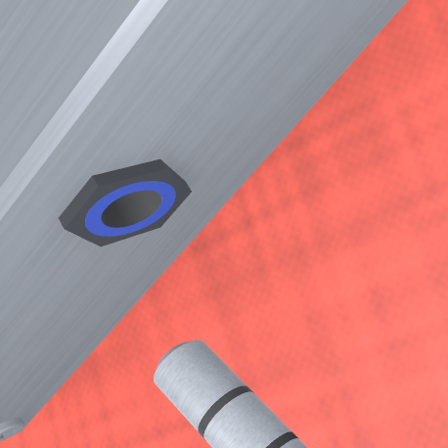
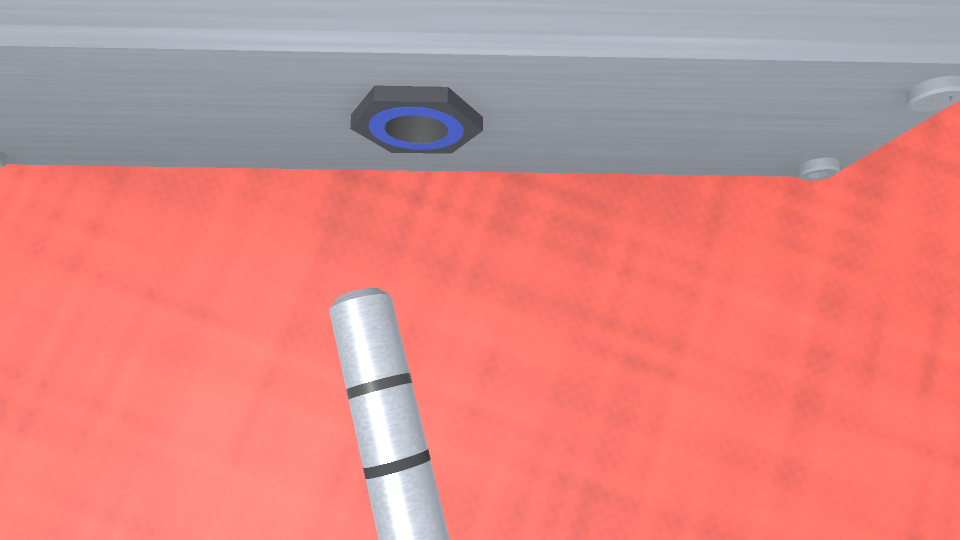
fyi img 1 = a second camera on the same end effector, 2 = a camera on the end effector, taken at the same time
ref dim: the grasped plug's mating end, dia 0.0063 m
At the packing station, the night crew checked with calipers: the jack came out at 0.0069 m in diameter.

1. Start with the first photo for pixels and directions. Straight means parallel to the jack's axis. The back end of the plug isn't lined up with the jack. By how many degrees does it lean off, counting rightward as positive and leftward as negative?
+11°
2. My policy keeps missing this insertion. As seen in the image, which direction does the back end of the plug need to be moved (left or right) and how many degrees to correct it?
Left, 11 degrees
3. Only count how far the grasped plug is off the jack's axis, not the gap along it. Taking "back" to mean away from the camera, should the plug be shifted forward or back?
forward
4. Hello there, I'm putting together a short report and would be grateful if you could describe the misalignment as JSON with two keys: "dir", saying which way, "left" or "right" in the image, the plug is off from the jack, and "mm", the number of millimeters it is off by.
{"dir": "left", "mm": 3.7}
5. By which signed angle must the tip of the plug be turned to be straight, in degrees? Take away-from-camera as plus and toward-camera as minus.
-11°
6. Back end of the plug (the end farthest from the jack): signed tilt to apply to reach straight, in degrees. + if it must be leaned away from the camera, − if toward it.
11°
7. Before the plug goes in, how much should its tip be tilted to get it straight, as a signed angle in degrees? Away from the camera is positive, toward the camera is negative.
-11°
